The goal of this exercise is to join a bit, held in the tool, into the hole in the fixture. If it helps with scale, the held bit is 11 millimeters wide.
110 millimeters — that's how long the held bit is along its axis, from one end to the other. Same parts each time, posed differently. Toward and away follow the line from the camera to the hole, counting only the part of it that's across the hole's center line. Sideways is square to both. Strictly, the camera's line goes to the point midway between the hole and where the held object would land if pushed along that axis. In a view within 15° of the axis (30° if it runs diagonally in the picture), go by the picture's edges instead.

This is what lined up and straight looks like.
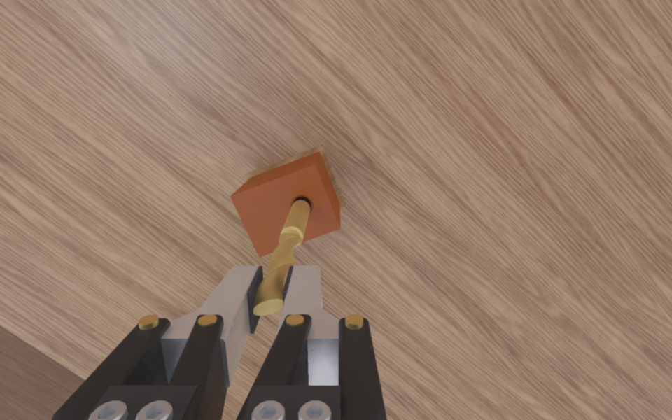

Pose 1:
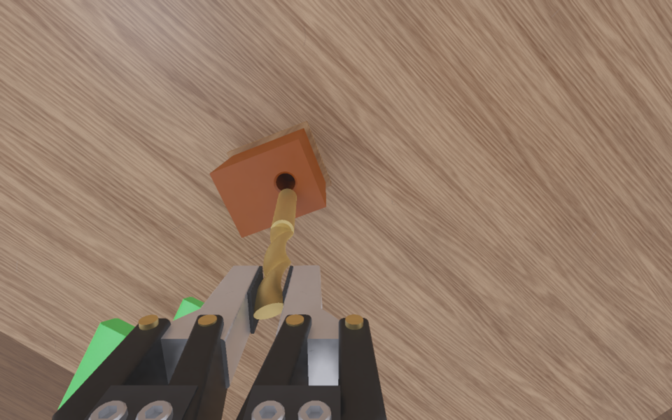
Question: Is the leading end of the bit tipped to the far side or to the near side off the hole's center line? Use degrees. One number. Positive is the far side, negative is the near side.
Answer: -1

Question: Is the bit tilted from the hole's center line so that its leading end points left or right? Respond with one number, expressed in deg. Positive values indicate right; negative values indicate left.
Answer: -3

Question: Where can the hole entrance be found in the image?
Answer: [285, 183]

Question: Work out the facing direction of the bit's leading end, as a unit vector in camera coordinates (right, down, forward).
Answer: [-0.07, -0.36, 0.93]

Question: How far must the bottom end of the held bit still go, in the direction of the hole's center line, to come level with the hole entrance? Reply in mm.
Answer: 1 mm

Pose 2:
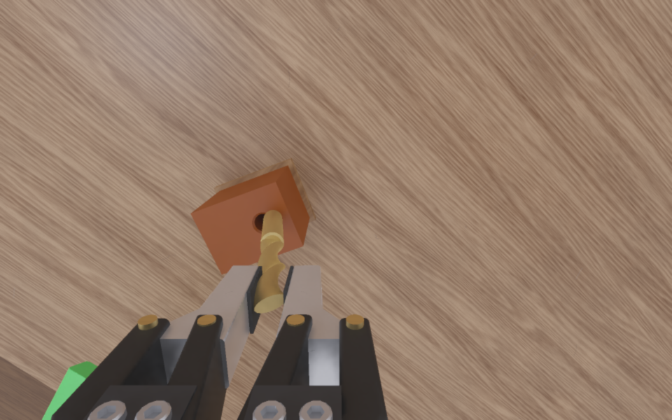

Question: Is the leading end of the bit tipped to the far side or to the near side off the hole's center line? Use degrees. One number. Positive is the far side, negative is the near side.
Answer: 8

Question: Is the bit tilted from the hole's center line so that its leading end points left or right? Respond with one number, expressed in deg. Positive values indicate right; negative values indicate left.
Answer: -6

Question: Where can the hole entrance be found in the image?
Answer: [263, 223]

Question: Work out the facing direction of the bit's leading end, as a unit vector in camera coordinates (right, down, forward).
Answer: [-0.16, -0.22, 0.96]

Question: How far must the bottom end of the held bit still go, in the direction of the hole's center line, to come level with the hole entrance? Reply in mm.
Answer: 1 mm

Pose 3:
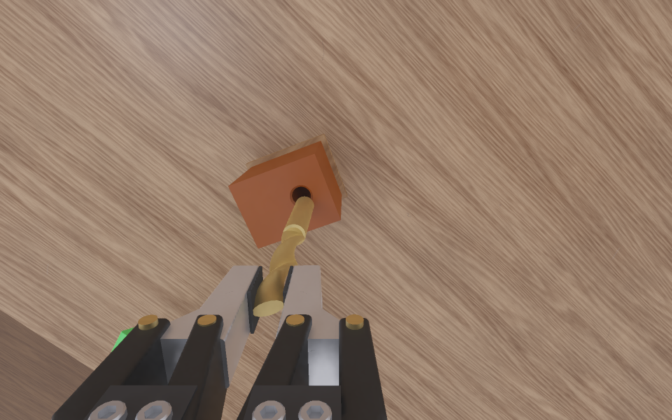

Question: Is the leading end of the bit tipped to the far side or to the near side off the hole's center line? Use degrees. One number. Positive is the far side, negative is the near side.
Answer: 0

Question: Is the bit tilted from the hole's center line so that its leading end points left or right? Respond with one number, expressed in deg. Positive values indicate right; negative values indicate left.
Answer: 0

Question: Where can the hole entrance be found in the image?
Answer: [301, 196]

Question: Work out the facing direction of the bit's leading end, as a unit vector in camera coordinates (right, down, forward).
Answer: [0.03, -0.31, 0.95]

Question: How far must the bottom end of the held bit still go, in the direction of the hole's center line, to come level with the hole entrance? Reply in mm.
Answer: 2 mm

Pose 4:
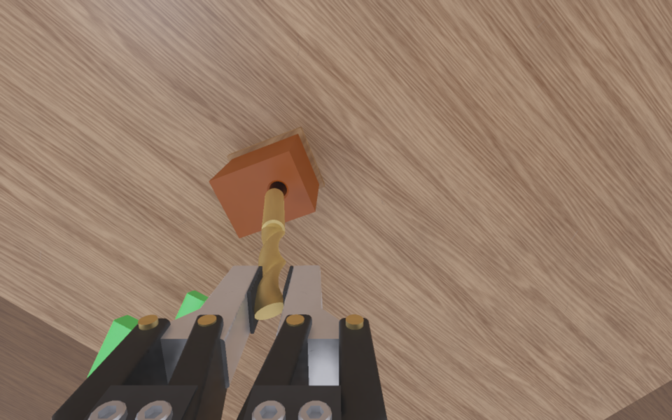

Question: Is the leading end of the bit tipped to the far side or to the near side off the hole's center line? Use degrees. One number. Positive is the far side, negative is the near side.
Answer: 4

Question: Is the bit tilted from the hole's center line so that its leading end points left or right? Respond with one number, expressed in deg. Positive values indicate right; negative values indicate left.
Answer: -7

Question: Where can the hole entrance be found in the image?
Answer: [277, 190]

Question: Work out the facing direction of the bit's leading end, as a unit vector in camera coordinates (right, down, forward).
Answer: [-0.14, -0.37, 0.92]

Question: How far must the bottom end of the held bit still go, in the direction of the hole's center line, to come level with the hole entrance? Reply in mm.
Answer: 19 mm

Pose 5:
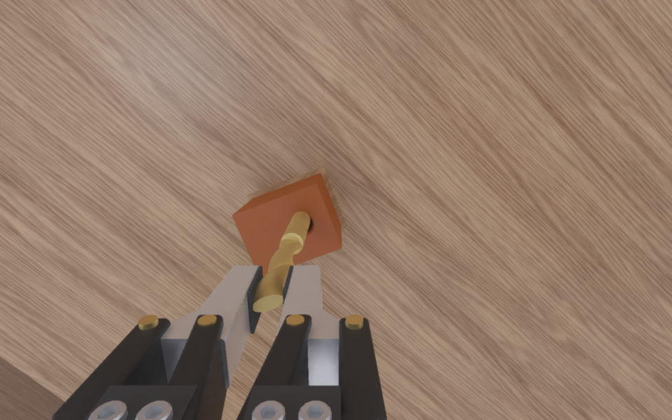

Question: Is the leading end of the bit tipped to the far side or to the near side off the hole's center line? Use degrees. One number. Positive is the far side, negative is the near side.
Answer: 0

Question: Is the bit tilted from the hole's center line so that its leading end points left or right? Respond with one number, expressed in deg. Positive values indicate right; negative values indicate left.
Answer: 0

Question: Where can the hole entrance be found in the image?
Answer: [303, 225]

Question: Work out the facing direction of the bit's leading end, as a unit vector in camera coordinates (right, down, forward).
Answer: [0.00, -0.21, 0.98]

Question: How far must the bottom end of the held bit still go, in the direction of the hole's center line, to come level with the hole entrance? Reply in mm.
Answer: 2 mm

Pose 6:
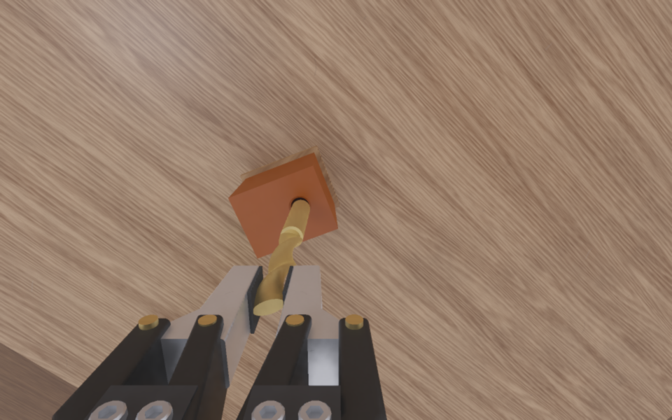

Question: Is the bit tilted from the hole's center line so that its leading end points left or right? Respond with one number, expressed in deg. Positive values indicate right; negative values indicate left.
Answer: 3

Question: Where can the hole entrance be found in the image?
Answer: [299, 206]

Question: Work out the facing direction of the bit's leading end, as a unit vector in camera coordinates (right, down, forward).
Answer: [0.00, -0.29, 0.96]

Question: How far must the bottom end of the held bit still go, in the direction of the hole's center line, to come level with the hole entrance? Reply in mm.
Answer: 8 mm

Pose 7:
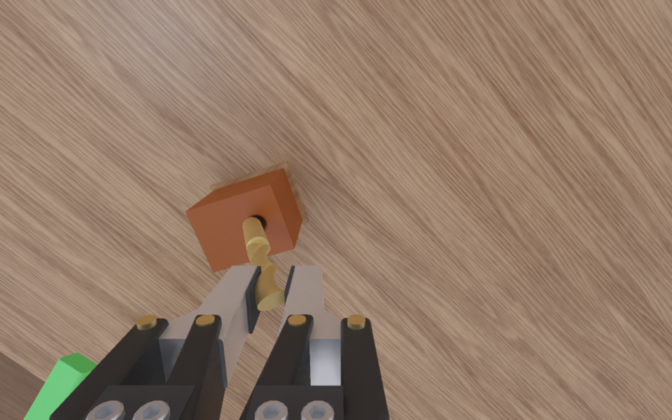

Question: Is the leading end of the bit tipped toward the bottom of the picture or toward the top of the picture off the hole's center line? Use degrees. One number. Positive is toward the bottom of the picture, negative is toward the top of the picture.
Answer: 6

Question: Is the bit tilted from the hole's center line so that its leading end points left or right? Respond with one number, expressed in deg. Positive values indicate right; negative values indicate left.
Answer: -16

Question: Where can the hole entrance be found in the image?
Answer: [256, 224]

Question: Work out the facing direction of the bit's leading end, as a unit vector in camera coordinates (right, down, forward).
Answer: [-0.28, -0.18, 0.94]

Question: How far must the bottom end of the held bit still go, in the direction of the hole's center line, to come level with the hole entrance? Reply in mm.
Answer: 8 mm
